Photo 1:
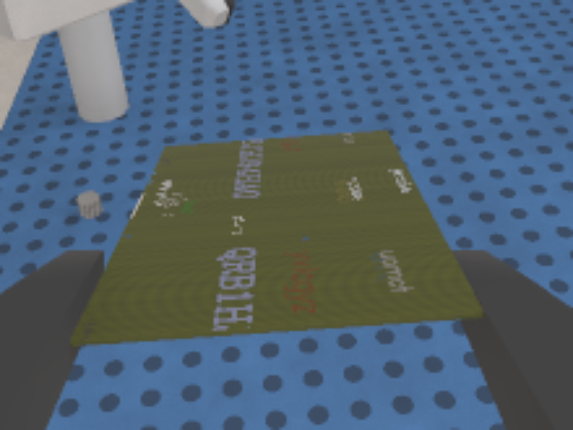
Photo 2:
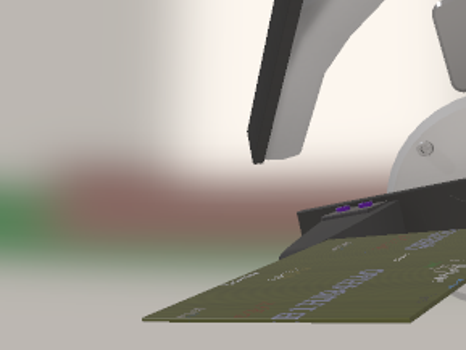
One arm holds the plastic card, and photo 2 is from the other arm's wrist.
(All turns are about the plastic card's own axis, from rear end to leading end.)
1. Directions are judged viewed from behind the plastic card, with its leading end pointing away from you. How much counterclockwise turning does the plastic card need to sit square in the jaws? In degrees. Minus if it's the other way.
-4

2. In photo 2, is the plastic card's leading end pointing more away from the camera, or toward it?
toward

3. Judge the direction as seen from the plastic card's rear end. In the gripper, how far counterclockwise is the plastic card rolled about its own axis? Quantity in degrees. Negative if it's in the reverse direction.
+4
